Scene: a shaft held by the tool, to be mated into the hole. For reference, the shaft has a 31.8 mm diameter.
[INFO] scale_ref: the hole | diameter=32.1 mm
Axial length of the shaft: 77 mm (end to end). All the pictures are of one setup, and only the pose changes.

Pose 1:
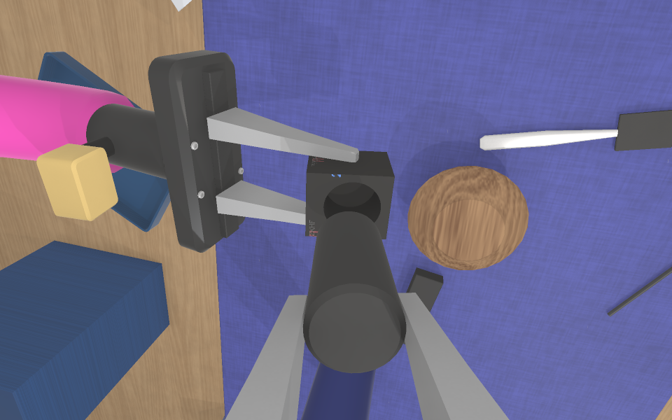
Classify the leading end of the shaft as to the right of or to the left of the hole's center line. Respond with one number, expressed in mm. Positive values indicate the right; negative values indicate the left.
-3.1

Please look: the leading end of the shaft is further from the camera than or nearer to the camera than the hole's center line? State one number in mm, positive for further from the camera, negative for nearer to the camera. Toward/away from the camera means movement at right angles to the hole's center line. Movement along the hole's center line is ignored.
1.6

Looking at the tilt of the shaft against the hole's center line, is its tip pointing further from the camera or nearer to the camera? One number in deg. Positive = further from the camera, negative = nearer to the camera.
13

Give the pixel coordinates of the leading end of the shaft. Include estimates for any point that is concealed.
[348, 240]

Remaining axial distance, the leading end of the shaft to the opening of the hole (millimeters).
29.7 mm

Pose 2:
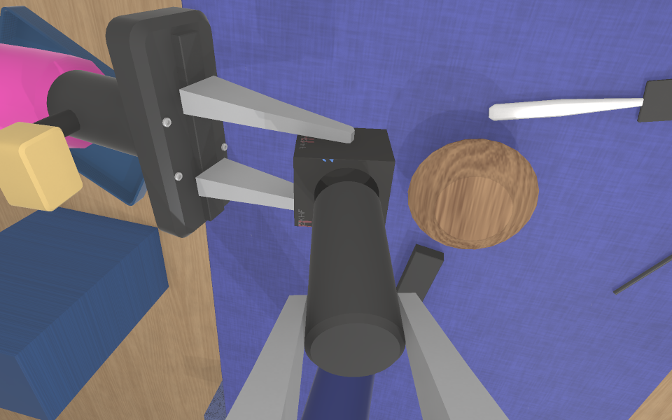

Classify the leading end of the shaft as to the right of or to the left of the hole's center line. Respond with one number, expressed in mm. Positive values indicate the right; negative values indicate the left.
0.0

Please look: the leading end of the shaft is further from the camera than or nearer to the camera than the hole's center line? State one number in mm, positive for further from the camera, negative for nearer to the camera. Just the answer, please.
0.0

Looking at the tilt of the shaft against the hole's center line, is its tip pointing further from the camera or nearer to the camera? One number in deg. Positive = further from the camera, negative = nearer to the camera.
0

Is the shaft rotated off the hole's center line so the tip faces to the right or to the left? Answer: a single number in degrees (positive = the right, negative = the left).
0

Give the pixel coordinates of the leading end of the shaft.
[347, 207]

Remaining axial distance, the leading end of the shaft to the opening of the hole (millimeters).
9.8 mm

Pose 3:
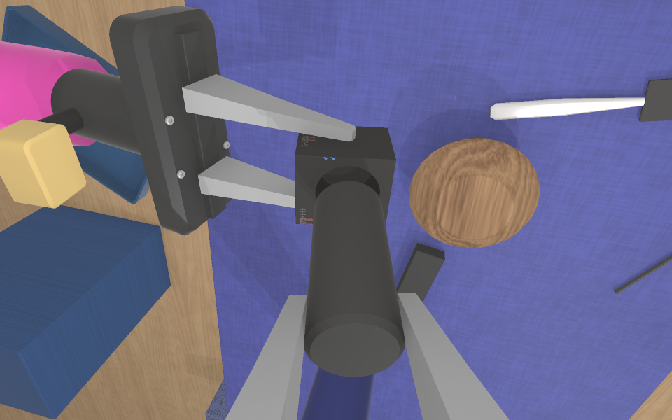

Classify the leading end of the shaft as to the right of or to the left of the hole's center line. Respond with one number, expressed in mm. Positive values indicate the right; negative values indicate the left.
-0.1

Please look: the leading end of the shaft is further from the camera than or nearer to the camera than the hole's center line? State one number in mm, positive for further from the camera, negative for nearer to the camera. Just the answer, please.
-0.1

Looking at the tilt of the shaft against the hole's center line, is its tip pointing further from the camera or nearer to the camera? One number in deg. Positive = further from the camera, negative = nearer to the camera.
0

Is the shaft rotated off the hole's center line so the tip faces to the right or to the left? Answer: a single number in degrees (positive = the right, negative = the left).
0

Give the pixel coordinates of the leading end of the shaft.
[348, 207]

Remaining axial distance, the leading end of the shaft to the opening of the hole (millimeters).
11.5 mm

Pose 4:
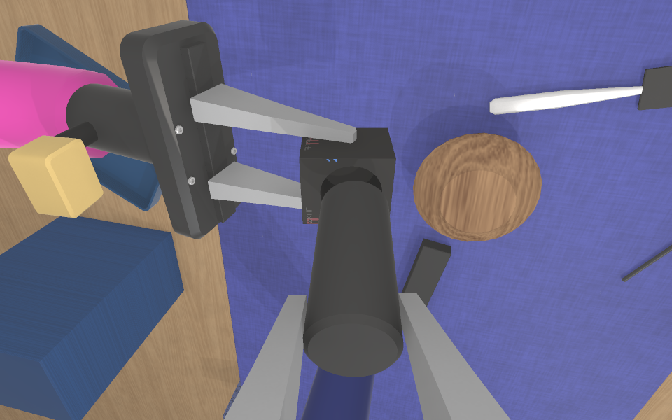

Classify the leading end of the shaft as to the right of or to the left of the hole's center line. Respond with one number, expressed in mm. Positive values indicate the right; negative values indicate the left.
1.2

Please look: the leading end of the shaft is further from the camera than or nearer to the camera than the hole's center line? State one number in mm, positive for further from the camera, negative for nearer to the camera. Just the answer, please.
-4.4

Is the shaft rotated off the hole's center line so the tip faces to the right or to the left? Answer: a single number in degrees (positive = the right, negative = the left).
3

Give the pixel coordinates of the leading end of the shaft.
[354, 207]

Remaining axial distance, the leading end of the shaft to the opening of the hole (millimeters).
18.7 mm

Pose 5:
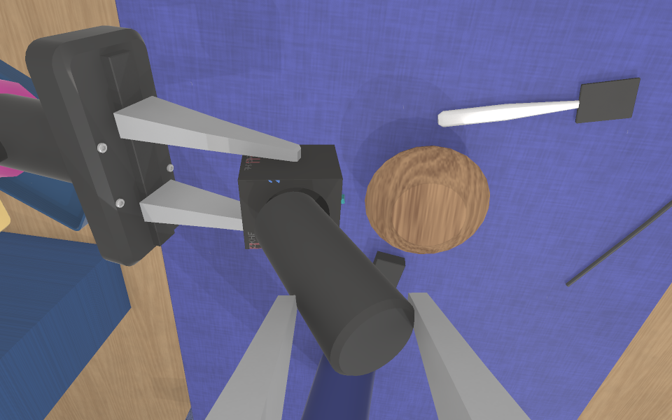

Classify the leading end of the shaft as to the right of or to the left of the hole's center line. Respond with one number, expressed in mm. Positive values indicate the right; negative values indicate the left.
-4.9

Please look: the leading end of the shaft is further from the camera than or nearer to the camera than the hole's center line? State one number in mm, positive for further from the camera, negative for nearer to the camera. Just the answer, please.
-2.7

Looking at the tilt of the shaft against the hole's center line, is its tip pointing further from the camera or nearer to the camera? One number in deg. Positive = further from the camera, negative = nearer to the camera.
3

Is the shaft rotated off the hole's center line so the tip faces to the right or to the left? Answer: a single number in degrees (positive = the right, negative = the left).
-21

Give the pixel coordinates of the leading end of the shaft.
[286, 220]

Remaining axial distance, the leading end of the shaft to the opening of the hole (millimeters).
7.1 mm

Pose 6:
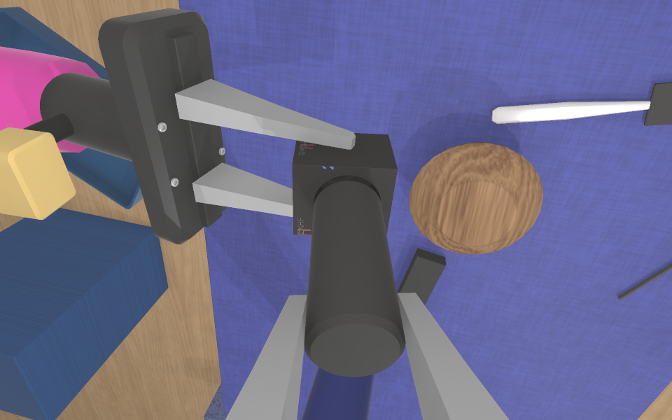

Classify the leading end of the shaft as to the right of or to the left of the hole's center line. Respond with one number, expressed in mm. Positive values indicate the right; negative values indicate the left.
0.0

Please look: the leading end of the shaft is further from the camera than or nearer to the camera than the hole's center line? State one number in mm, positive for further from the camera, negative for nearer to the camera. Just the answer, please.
0.0

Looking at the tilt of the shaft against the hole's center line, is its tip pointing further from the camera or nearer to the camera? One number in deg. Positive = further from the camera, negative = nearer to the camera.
0

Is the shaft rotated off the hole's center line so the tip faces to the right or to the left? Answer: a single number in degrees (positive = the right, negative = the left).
0

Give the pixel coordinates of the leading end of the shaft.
[347, 207]

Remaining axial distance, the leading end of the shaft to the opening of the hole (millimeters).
2.7 mm

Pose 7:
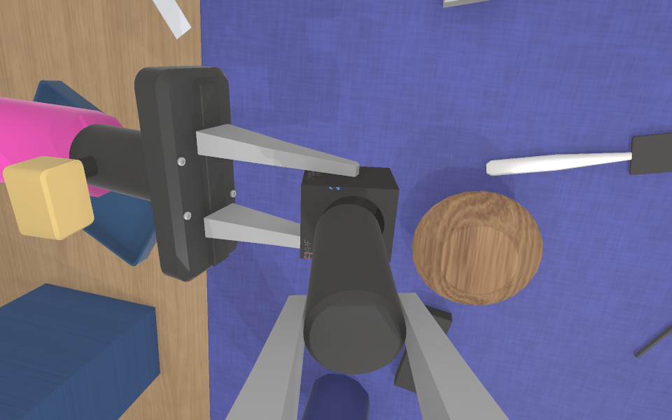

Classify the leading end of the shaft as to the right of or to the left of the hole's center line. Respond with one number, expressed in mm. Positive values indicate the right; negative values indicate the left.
-2.6

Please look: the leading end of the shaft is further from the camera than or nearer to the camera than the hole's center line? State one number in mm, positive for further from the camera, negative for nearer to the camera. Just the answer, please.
1.2

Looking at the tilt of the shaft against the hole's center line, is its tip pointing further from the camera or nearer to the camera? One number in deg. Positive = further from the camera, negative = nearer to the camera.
2

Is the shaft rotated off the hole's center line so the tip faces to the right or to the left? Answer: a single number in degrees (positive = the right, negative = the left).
0

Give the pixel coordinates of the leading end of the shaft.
[347, 232]

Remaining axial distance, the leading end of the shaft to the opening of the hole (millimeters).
5.0 mm

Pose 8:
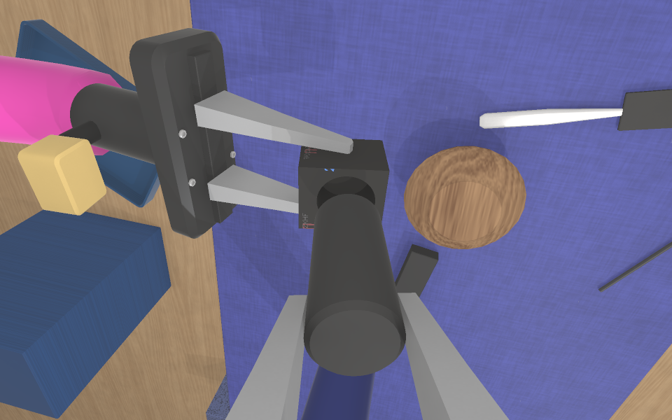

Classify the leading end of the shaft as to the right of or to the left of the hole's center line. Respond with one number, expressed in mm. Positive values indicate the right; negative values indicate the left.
0.3

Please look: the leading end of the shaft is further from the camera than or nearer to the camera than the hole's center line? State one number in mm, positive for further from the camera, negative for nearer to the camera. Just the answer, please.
-6.1

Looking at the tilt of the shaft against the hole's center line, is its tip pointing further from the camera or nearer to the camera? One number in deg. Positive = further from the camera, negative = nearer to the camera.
8

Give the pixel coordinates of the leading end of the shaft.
[347, 221]

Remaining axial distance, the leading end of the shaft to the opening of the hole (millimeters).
26.0 mm
